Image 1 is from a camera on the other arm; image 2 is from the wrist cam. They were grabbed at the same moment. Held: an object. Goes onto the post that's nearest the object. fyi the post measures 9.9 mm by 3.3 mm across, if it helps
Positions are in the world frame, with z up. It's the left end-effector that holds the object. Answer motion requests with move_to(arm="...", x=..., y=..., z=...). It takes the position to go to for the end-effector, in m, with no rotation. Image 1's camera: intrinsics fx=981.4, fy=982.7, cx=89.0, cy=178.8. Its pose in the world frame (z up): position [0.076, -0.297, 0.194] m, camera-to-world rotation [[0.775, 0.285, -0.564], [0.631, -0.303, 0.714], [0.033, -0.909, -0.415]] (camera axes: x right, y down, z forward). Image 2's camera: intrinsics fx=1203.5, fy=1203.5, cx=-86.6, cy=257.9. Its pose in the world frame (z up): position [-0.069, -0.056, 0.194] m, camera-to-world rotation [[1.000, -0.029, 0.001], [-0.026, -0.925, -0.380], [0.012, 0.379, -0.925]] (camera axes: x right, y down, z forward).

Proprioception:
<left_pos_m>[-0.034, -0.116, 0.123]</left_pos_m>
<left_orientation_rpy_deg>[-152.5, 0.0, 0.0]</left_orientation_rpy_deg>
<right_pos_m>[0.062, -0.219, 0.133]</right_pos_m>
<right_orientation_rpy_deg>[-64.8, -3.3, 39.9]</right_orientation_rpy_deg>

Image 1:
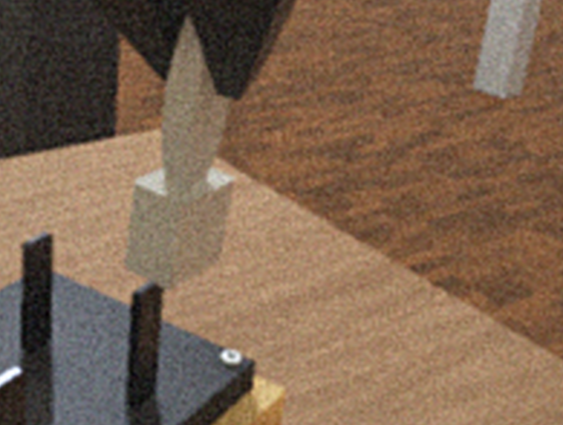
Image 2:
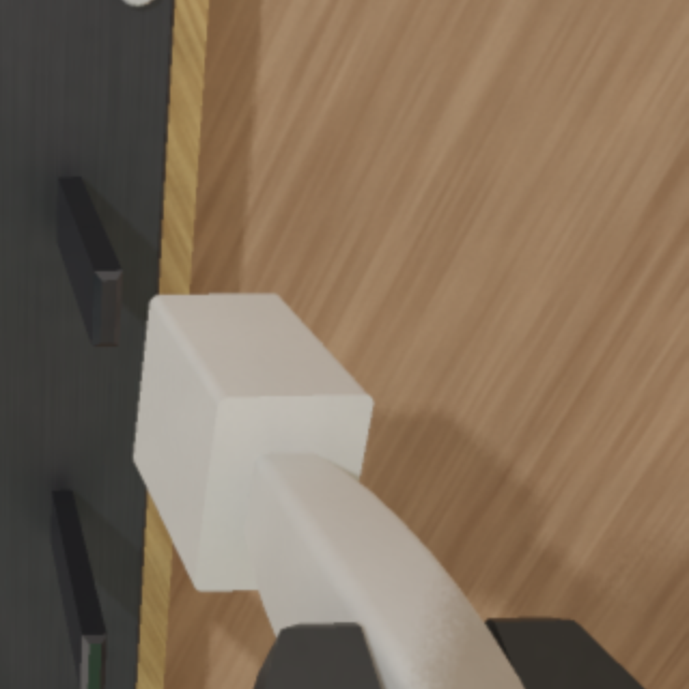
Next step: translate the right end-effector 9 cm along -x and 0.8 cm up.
move_to(arm="right", x=-0.028, y=-0.219, z=0.141)
